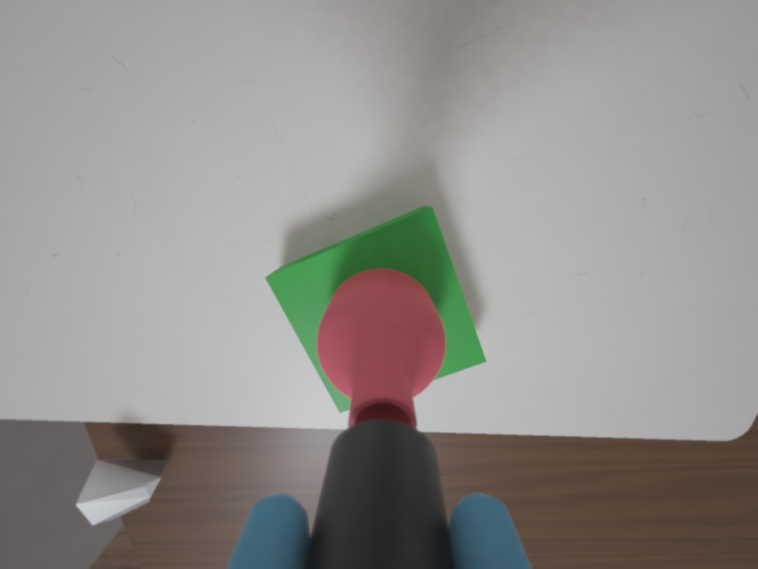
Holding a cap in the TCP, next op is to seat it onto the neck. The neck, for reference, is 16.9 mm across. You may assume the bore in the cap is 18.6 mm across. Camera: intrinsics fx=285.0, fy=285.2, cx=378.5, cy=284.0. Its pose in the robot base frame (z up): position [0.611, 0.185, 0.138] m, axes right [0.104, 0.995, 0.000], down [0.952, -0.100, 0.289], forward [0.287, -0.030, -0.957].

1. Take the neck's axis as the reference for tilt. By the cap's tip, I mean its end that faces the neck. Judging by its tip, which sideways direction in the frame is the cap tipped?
Right
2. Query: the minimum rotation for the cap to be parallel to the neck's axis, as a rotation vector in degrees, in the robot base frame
[-3, -4, 0]
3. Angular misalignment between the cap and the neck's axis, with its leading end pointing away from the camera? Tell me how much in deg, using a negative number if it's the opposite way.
-4.0
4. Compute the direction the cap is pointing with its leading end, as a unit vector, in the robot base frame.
[-0.06, 0.05, -1.00]
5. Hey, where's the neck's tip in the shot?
(382, 426)
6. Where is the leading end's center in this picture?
(383, 459)
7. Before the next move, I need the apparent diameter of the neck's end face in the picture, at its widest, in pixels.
70
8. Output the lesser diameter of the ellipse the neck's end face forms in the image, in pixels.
57
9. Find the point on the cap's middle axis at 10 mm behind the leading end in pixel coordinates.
(381, 511)
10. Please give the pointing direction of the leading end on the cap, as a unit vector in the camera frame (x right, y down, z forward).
[0.05, -0.36, 0.93]
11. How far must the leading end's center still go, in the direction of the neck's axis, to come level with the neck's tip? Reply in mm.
9 mm
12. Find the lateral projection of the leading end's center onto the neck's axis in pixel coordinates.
(383, 458)
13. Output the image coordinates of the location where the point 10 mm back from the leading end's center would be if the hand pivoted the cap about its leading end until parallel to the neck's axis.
(384, 508)
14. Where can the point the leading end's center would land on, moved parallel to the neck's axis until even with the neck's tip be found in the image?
(382, 427)
